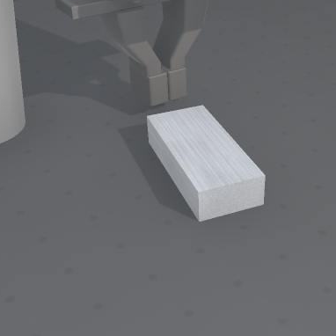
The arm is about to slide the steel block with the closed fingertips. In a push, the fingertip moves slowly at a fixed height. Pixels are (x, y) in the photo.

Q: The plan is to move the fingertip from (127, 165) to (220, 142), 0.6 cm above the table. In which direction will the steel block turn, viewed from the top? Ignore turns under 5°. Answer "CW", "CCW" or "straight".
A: CW
